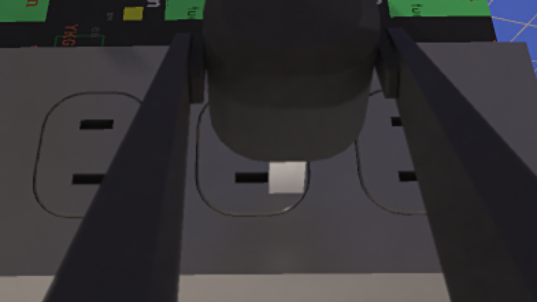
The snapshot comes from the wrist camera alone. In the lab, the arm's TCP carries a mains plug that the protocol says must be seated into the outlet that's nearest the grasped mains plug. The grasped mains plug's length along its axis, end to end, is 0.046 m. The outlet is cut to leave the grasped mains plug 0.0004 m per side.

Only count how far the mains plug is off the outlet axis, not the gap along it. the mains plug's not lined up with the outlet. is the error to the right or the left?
to the right

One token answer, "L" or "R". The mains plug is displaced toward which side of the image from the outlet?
R

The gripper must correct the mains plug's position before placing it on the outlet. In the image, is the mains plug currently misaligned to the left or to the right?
To the right

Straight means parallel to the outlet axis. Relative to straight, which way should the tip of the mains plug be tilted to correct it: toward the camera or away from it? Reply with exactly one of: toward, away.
away

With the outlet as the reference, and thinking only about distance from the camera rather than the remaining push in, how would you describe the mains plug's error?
Closer to the camera than the target

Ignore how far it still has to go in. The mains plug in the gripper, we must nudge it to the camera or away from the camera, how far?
Away from the camera, 9.3 mm.
